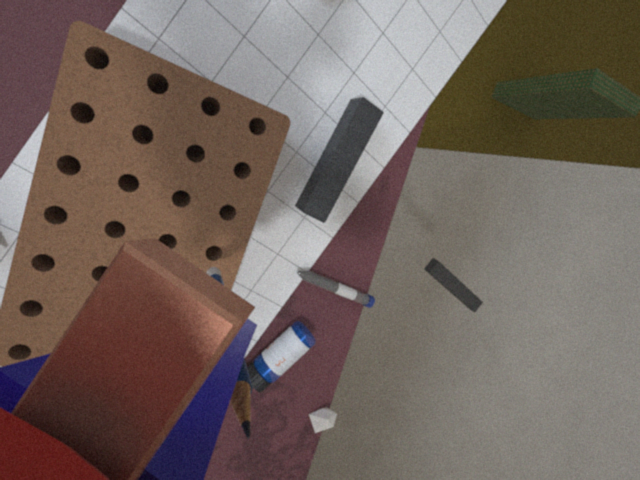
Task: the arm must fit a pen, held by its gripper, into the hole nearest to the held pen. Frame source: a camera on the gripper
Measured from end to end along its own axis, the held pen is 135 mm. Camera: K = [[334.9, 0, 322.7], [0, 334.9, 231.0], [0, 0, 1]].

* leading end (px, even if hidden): [213, 273]
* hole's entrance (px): [213, 253]
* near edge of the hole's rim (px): [212, 245]
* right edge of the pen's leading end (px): [219, 272]
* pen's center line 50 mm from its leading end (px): [220, 306]
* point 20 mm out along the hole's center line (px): [215, 263]
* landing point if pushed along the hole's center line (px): [210, 257]
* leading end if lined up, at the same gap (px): [216, 268]
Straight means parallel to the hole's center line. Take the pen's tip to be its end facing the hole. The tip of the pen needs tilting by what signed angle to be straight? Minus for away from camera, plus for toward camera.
+3°
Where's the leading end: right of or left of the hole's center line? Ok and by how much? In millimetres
left, 2.5 mm
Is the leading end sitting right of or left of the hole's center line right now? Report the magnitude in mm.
left, 2.5 mm
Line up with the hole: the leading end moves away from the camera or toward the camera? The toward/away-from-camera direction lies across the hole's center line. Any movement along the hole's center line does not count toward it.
toward
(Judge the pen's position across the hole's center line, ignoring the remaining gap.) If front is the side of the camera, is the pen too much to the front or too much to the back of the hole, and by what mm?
Too much to the back, 2.7 mm.
